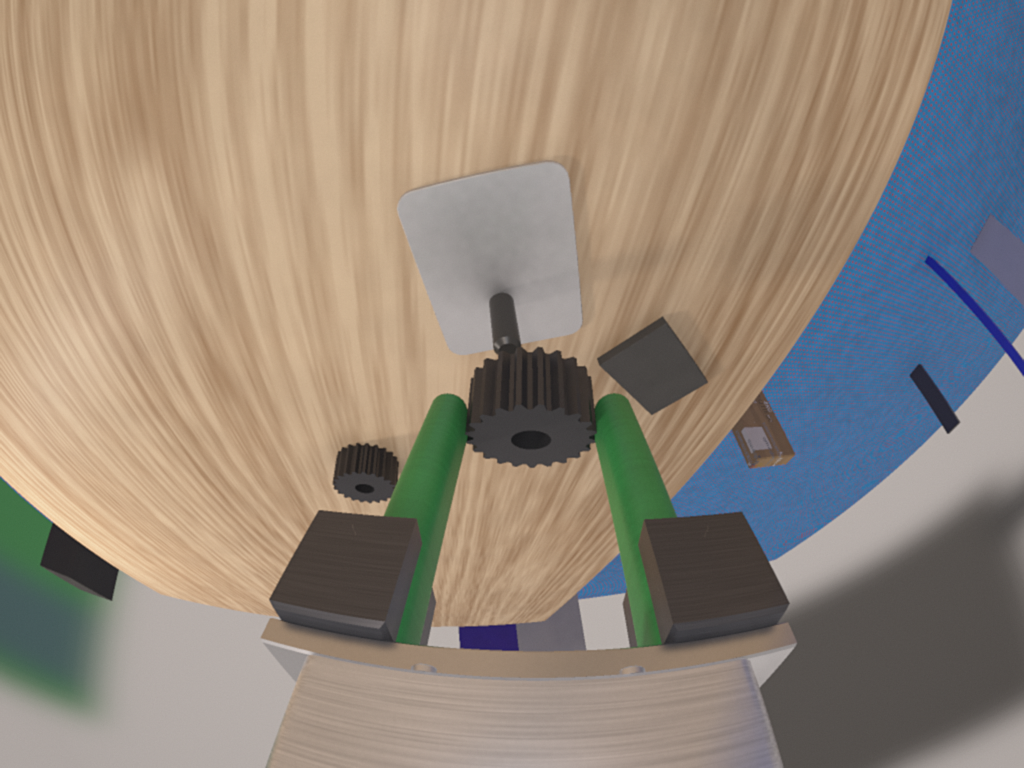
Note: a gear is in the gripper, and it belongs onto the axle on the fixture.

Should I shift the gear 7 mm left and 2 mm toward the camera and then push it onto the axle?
No. Swing the gear's rear end 8° right and 5° toward the camera, pivoting on its leading end. Then make that move, and guide it straight on.
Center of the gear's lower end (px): [531, 386]
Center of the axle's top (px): [507, 350]
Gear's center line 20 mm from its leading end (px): [531, 431]
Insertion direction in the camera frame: [-0.10, -0.74, 0.67]
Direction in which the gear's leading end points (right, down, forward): [0.03, -0.81, 0.59]
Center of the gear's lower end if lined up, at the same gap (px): [512, 385]
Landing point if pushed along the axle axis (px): [525, 352]
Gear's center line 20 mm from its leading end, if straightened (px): [538, 428]
